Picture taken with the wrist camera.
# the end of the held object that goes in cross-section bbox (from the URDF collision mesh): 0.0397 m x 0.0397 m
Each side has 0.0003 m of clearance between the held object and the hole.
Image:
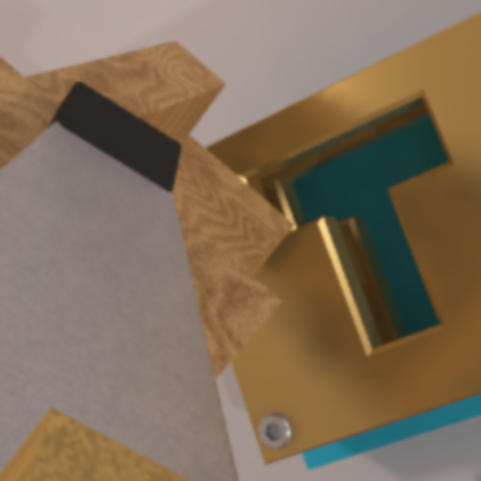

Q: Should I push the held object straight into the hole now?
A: No. Swing the held object's tail end 14.7 degrees toward the top of the picture and 7.7 degrees further from the camera, pivoting on its tip. Roll it 25.1 degrees clockwise, as seen from its tail end. Shift the held object 10 mm toward the bottom of the picture and 32 mm nearer to the camera. Then guide it straight in.
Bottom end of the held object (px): (198, 182)
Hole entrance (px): (365, 235)
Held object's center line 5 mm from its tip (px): (188, 188)
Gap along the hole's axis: 9 mm
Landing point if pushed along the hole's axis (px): (220, 183)
